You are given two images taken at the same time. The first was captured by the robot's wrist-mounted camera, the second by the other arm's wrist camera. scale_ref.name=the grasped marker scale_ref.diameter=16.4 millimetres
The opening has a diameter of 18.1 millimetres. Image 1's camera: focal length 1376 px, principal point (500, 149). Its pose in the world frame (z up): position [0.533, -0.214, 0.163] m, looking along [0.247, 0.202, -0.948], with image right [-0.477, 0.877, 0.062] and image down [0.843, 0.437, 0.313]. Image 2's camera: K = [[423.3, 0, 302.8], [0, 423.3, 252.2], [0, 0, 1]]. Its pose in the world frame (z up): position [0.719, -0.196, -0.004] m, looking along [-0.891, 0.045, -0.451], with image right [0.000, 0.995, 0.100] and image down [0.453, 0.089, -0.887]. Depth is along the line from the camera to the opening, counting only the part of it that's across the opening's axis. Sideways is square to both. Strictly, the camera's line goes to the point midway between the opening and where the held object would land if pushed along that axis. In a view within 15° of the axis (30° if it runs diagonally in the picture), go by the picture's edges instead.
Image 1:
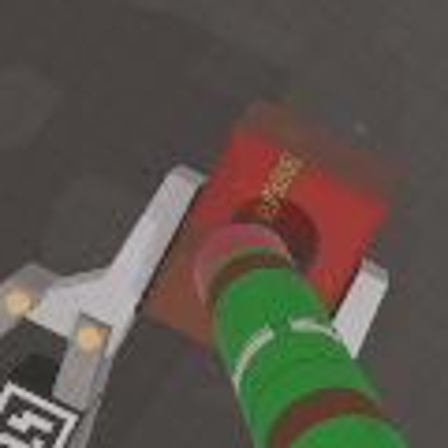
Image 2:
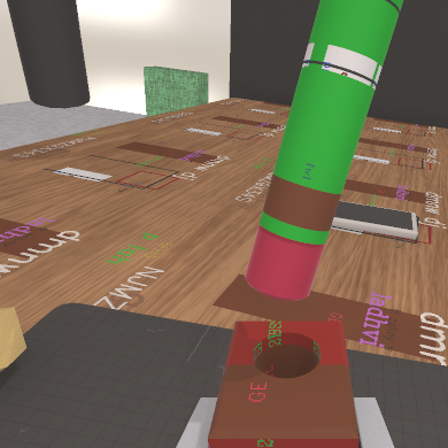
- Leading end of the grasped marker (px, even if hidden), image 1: (241, 267)
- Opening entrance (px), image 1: (271, 242)
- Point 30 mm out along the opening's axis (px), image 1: (237, 302)
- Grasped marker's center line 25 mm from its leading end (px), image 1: (265, 315)
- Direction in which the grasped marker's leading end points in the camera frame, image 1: [-0.32, -0.22, 0.92]
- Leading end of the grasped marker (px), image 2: (276, 287)
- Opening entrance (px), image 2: (286, 353)
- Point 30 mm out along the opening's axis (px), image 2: (284, 252)
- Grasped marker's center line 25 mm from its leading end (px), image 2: (305, 189)
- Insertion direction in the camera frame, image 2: [0.00, 0.89, 0.45]
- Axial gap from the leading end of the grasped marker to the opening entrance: 19.6 mm
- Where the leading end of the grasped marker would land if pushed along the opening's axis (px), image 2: (278, 350)
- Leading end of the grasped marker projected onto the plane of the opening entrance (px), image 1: (263, 230)
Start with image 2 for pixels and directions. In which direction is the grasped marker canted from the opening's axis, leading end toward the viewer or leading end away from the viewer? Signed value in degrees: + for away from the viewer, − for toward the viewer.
-10.5
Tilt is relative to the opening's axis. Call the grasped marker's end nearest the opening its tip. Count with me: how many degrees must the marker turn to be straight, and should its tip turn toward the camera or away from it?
10.5 degrees, away from the camera.
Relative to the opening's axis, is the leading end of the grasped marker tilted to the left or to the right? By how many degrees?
17.2 deg left
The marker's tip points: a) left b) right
a
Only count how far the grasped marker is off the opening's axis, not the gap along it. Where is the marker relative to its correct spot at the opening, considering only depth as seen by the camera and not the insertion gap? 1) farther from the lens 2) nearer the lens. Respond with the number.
1
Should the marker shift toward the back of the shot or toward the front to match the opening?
Toward the front
